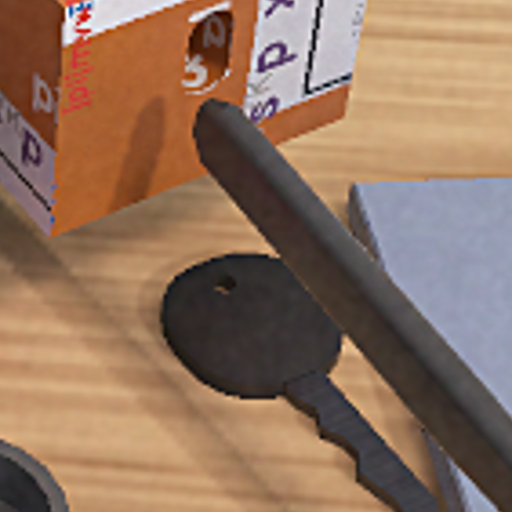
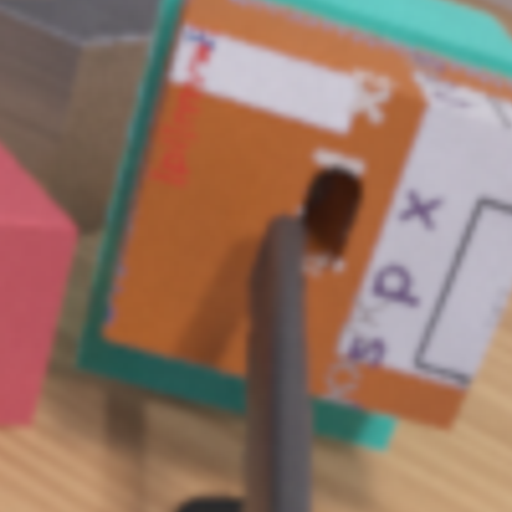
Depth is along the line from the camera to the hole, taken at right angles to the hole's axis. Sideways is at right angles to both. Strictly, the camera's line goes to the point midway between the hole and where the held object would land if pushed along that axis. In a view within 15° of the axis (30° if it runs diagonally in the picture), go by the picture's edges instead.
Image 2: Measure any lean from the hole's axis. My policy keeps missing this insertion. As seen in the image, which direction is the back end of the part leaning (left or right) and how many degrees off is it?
Left, 3 degrees
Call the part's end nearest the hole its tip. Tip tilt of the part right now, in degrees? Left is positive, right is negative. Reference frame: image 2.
-3°
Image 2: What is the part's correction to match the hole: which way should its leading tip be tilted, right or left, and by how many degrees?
Left, 3 degrees
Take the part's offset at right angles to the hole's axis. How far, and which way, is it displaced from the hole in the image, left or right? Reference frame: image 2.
7.6 mm left
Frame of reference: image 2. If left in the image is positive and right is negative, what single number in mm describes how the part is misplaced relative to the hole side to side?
+7.6 mm
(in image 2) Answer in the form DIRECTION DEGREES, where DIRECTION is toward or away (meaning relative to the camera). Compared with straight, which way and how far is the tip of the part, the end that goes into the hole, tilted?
toward 8
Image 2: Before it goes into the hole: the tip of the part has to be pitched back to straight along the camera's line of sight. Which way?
Away from the lens
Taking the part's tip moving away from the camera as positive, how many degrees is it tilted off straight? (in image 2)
-8°
